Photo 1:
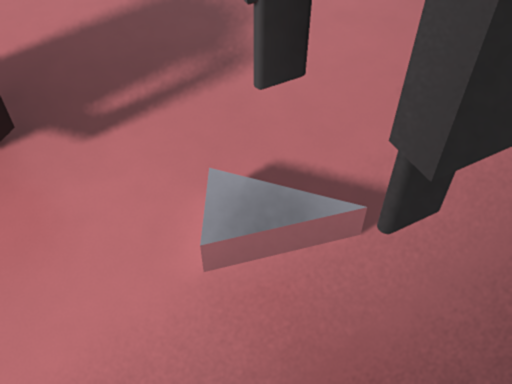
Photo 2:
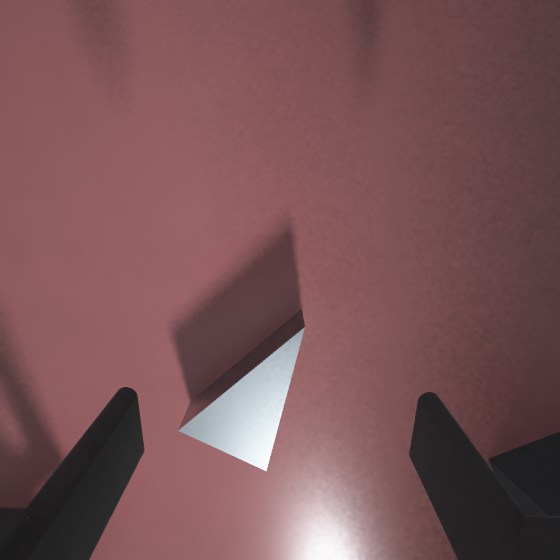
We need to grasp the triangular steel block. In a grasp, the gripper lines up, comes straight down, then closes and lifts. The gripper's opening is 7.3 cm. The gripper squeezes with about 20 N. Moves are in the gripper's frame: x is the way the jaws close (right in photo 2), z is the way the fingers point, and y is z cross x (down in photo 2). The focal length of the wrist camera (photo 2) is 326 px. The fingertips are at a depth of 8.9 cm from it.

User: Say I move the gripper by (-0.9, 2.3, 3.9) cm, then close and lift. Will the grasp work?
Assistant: Yes.

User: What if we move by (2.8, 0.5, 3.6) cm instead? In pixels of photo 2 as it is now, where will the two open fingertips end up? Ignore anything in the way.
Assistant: (255, 367) and (446, 370)

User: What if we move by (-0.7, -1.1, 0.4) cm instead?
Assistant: (119, 376) and (385, 380)

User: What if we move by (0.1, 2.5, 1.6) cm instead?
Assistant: (174, 449) and (387, 452)

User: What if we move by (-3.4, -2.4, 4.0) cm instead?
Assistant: (87, 287) and (285, 290)

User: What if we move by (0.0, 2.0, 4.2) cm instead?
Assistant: (189, 389) and (366, 392)

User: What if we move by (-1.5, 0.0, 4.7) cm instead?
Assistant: (153, 339) and (330, 342)

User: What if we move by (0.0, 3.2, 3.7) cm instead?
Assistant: (188, 422) and (366, 425)

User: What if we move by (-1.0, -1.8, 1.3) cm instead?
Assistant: (120, 336) and (368, 341)
